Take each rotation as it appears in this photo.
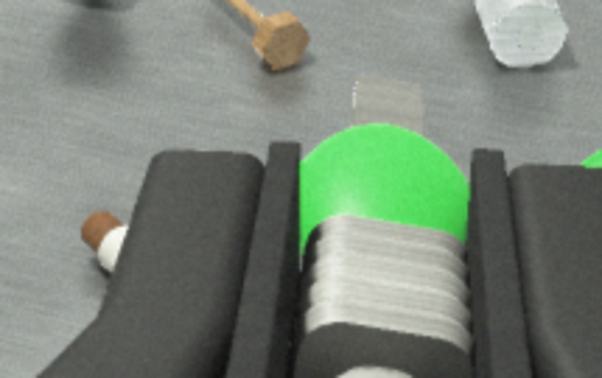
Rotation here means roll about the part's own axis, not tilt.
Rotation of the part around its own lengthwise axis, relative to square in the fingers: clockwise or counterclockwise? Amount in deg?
clockwise, 8.3 degrees
